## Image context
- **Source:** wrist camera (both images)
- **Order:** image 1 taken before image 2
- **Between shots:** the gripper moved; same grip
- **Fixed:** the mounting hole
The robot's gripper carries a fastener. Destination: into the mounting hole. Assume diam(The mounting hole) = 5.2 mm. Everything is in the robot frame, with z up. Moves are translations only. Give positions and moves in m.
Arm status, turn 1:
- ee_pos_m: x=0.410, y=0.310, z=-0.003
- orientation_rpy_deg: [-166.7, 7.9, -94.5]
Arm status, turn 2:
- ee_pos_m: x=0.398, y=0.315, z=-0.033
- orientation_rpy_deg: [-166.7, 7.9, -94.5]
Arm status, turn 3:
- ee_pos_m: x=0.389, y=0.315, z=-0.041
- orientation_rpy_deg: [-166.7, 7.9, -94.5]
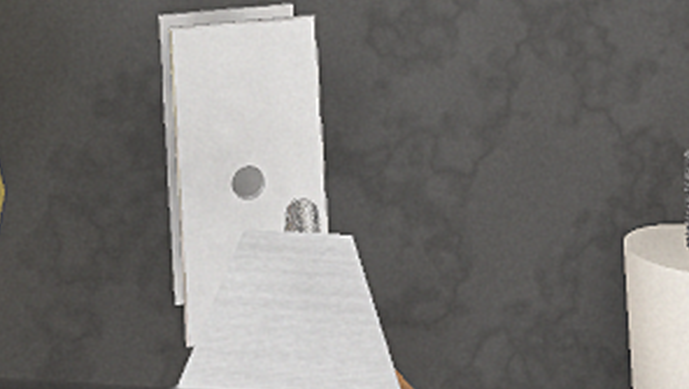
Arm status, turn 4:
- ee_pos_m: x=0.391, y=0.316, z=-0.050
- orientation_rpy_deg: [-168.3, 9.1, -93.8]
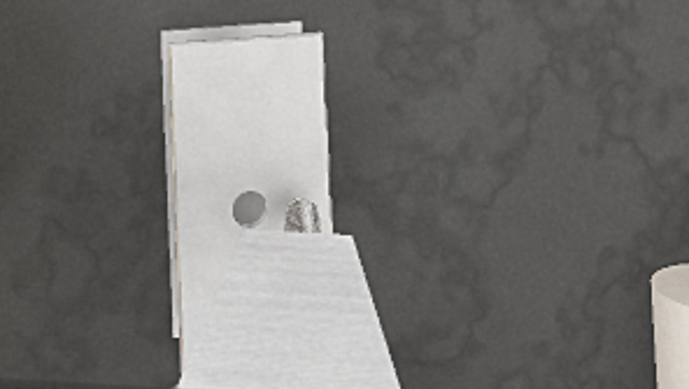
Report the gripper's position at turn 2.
x=0.398, y=0.315, z=-0.033

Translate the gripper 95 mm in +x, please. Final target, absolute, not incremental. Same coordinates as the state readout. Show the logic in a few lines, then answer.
Now at x=0.391, y=0.316, z=-0.050
Move by x=0.095, y=0.000, z=0.000
x: 0.391 + 0.095 = 0.486
y: 0.316 + 0.000 = 0.316
z: -0.050 + 0.000 = -0.050
=> x=0.486, y=0.316, z=-0.050
